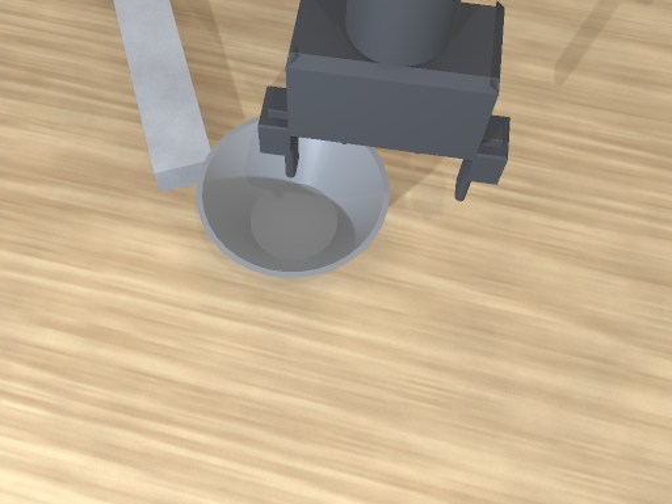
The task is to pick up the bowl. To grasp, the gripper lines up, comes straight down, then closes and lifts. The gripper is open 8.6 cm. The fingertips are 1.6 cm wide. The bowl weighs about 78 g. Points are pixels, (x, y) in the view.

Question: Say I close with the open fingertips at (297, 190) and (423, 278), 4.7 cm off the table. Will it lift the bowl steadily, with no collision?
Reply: No
